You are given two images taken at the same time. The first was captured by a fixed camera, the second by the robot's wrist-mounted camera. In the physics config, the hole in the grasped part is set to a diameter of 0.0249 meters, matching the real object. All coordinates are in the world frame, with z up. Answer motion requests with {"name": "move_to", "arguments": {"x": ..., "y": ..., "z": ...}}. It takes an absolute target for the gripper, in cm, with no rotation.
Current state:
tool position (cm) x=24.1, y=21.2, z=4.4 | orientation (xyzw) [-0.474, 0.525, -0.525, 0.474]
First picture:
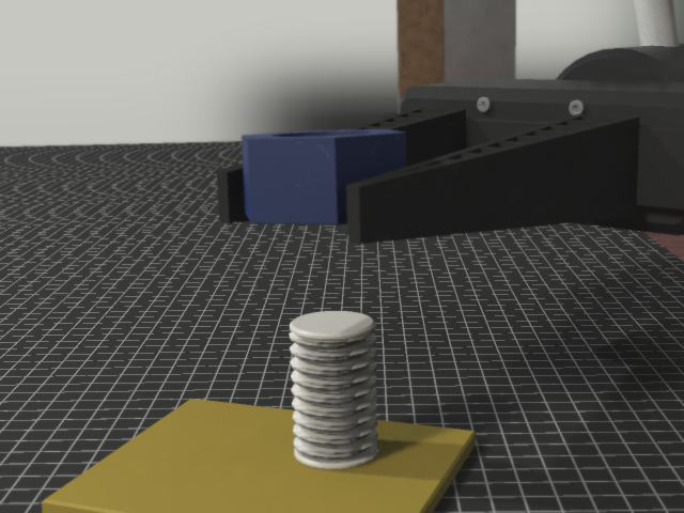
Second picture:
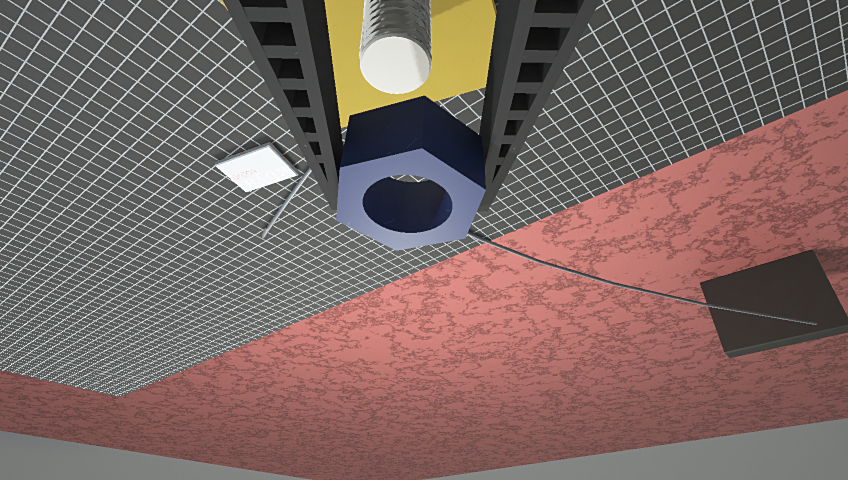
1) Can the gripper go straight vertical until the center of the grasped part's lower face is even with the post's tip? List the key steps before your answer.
Now at x=24.1, y=21.2, z=4.4
Move by x=0.0, y=0.0, z=-3.1
x: 24.1 + 0.0 = 24.1
y: 21.2 + 0.0 = 21.2
z: 4.4 - 3.1 = 1.3
=> {"name": "move_to", "arguments": {"x": 24.1, "y": 21.2, "z": 1.3}}
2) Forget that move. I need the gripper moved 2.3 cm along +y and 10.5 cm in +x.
{"name": "move_to", "arguments": {"x": 34.6, "y": 23.5, "z": 4.4}}
